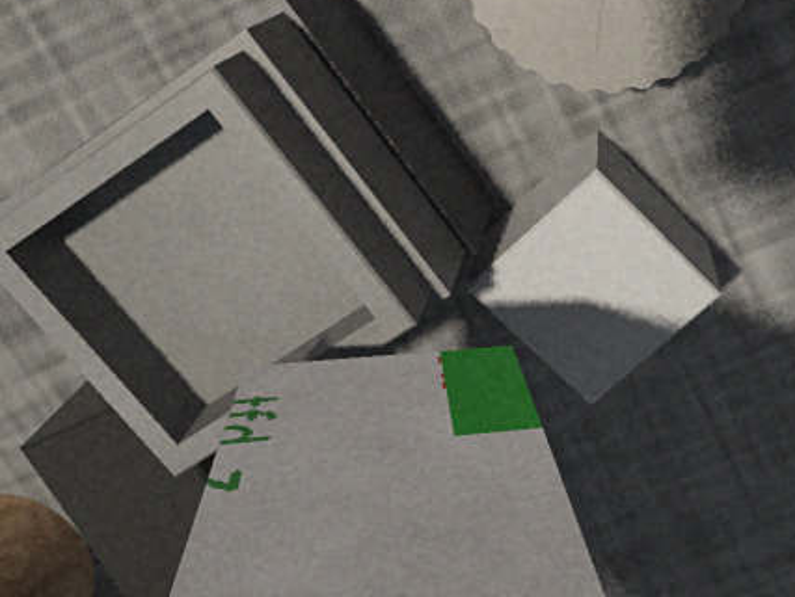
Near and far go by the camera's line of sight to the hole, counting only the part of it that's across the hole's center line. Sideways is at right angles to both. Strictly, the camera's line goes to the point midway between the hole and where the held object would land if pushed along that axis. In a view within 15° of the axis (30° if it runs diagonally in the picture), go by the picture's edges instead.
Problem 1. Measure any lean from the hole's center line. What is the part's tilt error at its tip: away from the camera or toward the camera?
The tip is off by 11.8° away from the camera.
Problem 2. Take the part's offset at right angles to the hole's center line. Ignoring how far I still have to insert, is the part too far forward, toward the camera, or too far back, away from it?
It's too far back.
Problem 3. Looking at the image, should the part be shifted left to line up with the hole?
Yes
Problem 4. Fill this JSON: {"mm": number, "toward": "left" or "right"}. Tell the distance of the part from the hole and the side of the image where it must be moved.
{"mm": 34.0, "toward": "left"}
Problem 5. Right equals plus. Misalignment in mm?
34.0 mm
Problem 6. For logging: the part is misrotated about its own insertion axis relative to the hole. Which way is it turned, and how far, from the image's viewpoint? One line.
clockwise 34.5 degrees
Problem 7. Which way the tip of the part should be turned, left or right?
It should be turned to the right.
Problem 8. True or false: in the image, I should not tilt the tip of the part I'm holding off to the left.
True
